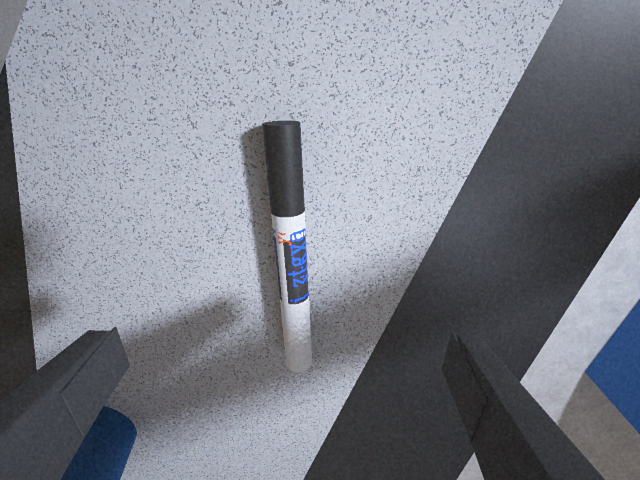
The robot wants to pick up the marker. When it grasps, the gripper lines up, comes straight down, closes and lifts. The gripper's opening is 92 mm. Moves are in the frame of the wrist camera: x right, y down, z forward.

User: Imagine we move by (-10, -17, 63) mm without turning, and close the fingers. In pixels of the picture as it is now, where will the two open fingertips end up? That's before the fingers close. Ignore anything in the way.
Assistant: (181, 267) and (373, 269)

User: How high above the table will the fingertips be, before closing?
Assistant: 20 mm

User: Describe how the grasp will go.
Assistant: The fingers miss it, and close on air.
